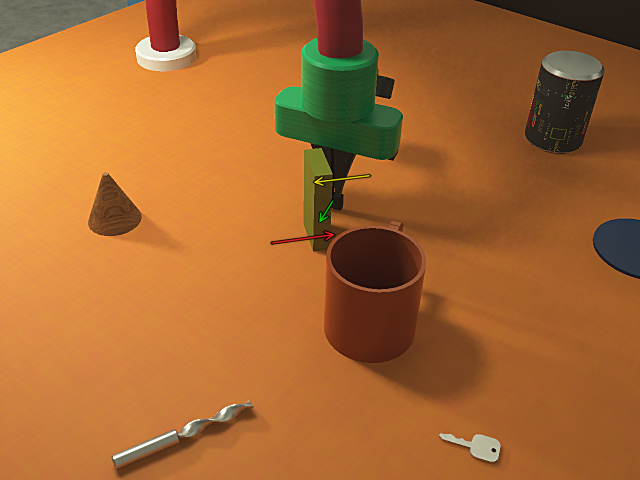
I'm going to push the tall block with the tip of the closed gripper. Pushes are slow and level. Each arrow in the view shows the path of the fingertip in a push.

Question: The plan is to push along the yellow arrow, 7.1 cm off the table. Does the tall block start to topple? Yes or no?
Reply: Yes

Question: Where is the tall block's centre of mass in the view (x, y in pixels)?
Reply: (317, 200)
